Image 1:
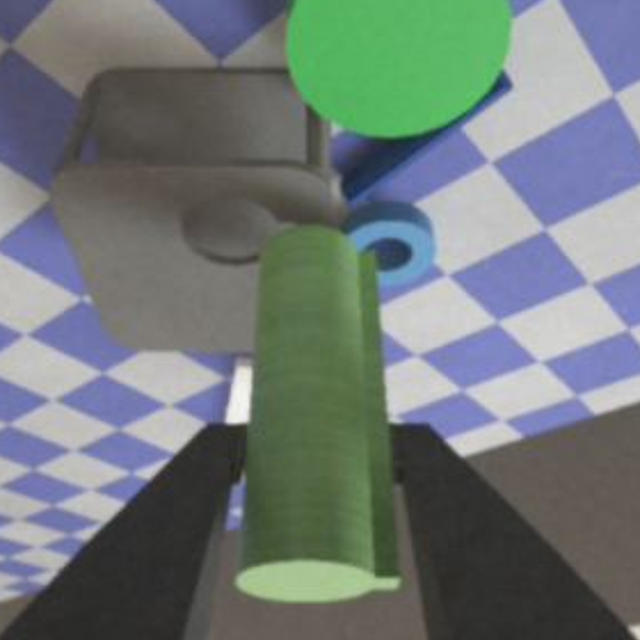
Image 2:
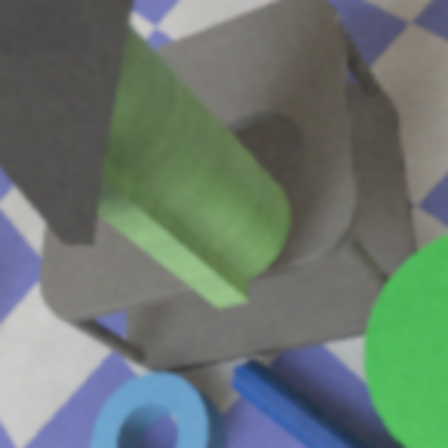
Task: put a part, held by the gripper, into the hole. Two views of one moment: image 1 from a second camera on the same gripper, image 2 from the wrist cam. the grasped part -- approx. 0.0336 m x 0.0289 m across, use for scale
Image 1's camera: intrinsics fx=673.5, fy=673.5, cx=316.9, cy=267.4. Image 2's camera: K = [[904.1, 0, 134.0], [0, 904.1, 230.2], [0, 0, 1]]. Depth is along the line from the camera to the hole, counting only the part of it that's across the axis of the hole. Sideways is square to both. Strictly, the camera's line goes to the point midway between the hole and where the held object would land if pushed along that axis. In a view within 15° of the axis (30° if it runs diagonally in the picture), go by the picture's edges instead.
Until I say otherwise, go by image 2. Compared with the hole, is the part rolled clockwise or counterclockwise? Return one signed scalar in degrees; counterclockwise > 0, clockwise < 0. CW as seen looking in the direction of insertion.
0.0

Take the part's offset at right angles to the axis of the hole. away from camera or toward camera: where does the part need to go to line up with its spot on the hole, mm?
away from camera, 19.1 mm

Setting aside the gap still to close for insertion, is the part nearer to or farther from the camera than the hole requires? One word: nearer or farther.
nearer

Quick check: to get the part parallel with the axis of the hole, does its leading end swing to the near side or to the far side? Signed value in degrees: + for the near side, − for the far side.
0.0
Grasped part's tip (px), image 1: (309, 259)
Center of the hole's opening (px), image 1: (230, 233)
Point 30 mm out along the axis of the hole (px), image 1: (221, 314)
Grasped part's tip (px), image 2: (231, 229)
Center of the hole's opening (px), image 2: (249, 163)
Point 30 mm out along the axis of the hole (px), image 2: (190, 99)
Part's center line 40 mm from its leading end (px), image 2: (138, 141)
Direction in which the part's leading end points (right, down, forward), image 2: [0.54, 0.43, 0.72]
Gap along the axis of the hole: 9.9 mm
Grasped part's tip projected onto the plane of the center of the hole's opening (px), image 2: (251, 247)
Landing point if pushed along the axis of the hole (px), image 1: (309, 234)

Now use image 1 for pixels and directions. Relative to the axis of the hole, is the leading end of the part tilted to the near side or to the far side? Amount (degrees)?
0.0°

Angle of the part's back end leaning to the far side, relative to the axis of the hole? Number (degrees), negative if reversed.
0.0
